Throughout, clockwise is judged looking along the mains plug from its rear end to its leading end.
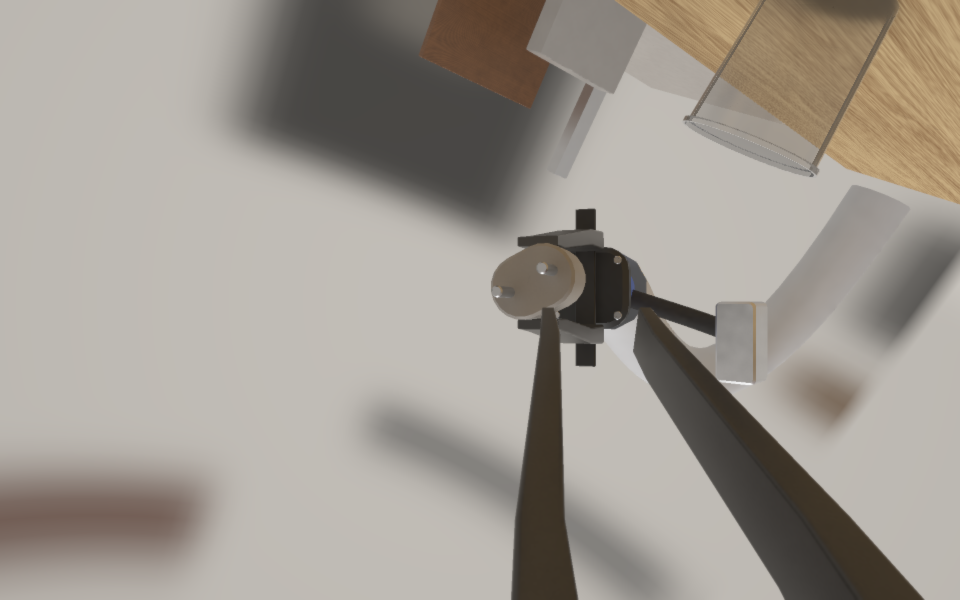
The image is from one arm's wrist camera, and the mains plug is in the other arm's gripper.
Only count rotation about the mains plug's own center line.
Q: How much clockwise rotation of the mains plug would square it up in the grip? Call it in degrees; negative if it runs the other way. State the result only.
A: -26
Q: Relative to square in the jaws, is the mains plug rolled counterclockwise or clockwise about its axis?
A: Clockwise
